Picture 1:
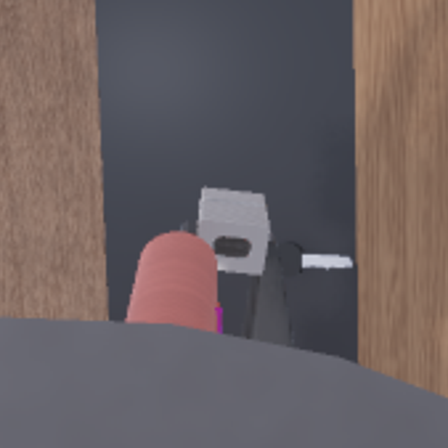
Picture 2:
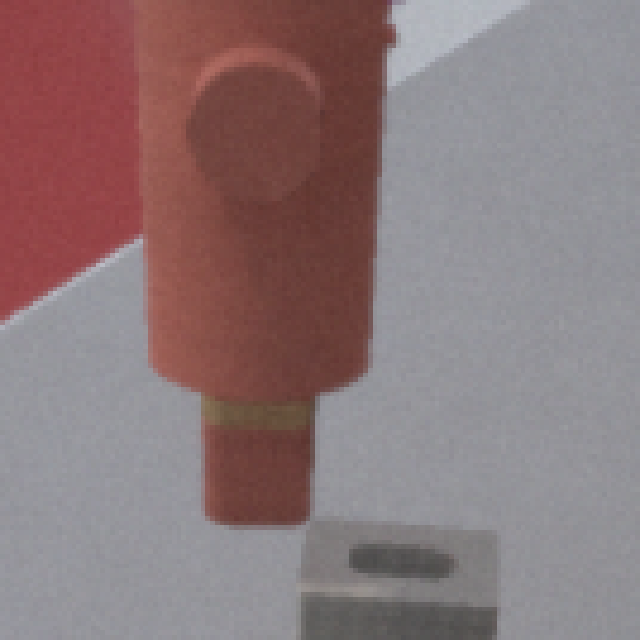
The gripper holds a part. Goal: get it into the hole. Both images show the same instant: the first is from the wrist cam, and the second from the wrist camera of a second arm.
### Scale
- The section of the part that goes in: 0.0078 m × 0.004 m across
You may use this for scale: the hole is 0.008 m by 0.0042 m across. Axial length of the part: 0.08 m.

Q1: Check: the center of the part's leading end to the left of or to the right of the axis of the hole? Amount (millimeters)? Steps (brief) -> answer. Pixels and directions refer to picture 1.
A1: Tip at (181, 243), hole at (232, 247)
Gap along the axis ≈ 2.5 mm
Pushed straight in, it lands at (181, 239)
Its miss has a component of 50.7 px to the left
Scale that way ≈ 4.92 px/mm
Offset = 50.7 / 4.92 = 10.3 mm
=> Left, 10.3 mm
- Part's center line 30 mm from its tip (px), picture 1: (173, 305)
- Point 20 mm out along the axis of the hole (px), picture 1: (233, 286)
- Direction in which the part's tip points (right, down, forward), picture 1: [0.06, -0.50, 0.86]
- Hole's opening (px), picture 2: (400, 560)
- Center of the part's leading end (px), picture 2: (257, 513)
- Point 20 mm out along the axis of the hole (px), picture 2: (423, 289)
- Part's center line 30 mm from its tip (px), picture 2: (262, 65)
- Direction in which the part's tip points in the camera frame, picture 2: [-0.05, 0.80, 0.60]
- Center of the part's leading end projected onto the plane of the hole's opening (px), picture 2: (257, 544)
